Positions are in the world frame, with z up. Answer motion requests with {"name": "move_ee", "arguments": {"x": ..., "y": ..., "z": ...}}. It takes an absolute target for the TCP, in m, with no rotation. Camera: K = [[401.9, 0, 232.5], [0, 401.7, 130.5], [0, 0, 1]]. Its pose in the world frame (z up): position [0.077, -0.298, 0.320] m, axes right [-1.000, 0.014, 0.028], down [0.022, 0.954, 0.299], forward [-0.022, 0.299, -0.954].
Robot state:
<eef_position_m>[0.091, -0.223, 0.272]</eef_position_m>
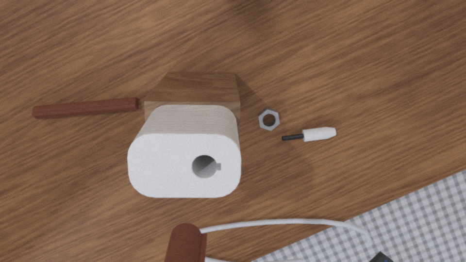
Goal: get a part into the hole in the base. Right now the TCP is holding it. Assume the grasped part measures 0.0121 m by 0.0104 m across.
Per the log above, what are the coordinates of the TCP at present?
[0.091, -0.223, 0.272]

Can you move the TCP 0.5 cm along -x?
{"name": "move_ee", "arguments": {"x": 0.086, "y": -0.223, "z": 0.272}}
